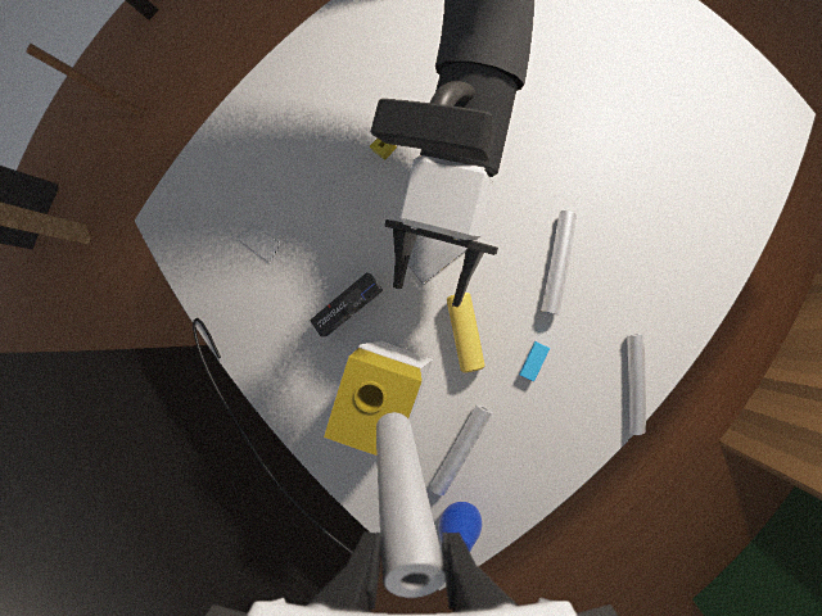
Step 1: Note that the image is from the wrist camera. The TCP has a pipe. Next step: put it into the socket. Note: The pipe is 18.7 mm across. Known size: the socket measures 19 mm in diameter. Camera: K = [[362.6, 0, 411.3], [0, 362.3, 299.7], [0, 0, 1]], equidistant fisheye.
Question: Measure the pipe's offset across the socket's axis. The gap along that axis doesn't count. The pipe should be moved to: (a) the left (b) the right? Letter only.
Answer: a
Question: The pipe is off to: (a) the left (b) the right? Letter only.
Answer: b
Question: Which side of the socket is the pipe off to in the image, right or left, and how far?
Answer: Right, 18.7 mm
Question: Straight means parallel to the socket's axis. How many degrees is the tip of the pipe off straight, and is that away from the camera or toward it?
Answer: 5°, toward the camera
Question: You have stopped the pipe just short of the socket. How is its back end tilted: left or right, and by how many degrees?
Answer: Right, 8°
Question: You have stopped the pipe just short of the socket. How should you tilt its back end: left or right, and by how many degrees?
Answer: Left, 8°
